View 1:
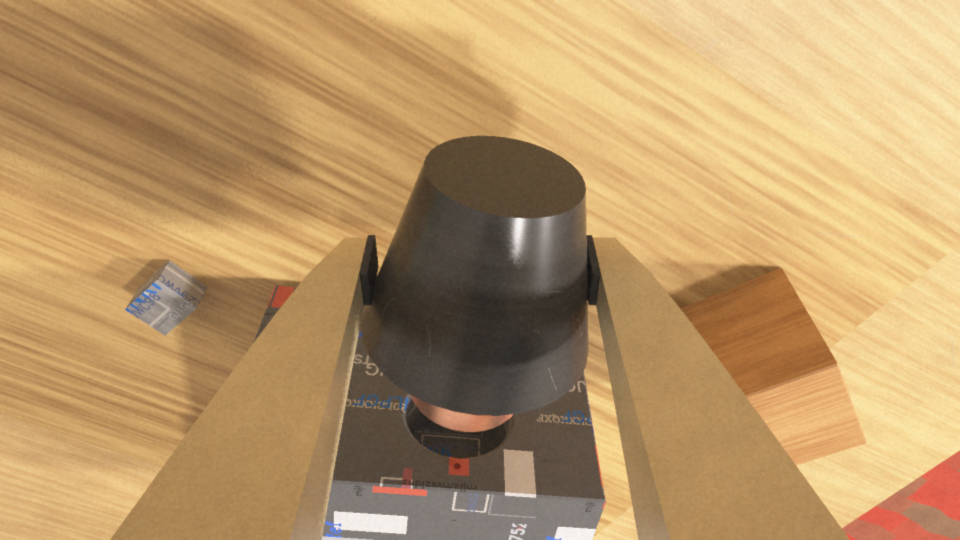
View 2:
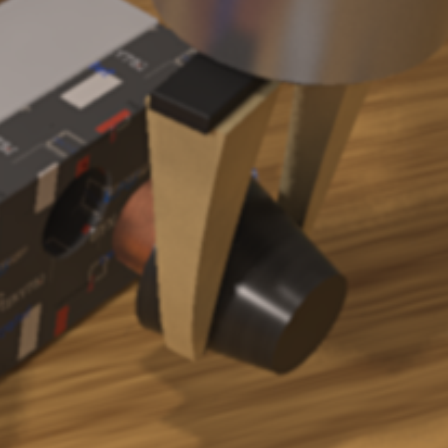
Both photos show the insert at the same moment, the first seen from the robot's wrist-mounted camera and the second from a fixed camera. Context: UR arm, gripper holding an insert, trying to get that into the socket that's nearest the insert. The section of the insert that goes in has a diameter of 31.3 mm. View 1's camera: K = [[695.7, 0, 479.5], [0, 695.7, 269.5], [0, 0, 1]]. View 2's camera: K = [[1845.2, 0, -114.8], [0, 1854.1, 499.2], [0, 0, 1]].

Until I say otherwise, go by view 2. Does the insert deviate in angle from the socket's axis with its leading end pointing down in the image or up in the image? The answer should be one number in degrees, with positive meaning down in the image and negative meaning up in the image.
-1
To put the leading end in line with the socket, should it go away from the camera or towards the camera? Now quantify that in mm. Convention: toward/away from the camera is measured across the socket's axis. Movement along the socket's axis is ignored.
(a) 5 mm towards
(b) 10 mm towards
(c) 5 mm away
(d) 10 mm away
d
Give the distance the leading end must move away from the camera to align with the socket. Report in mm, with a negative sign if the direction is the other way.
10
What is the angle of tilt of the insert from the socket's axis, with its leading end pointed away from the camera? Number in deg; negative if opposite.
1
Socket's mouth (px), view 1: (458, 412)
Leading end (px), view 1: (464, 389)
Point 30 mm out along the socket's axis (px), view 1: (469, 342)
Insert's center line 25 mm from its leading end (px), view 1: (477, 320)
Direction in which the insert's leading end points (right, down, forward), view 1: [-0.14, 0.79, 0.59]
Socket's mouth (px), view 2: (77, 213)
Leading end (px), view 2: (143, 216)
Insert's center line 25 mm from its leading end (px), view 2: (203, 255)
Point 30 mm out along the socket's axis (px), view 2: (146, 257)
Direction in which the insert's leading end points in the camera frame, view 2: [-0.69, -0.56, 0.46]
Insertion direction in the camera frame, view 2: [-0.71, -0.55, 0.45]
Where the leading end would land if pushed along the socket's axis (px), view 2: (82, 178)
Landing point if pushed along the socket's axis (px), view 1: (455, 449)
